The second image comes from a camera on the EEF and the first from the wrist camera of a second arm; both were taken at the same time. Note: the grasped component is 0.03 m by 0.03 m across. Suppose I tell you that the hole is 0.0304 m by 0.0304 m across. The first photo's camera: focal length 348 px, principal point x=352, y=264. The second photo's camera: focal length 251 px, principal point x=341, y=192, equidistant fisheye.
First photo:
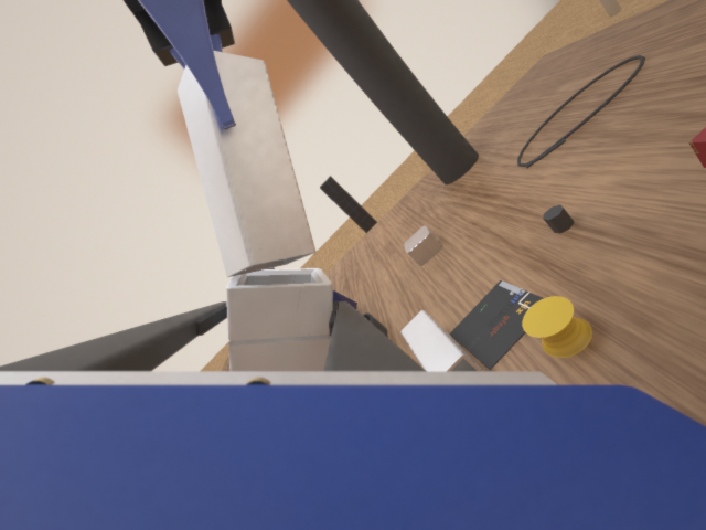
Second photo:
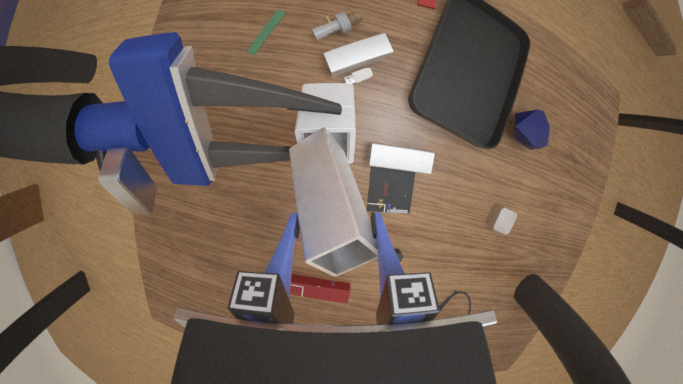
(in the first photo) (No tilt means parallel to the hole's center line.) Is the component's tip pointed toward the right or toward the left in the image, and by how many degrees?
Toward the right, 13°

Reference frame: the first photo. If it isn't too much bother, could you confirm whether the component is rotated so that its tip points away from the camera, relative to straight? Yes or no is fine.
No

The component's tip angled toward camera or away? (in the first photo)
toward

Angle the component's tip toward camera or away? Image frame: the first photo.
away

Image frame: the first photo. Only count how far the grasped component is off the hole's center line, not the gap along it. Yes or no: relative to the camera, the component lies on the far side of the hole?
No

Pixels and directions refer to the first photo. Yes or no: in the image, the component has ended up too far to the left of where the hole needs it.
Yes
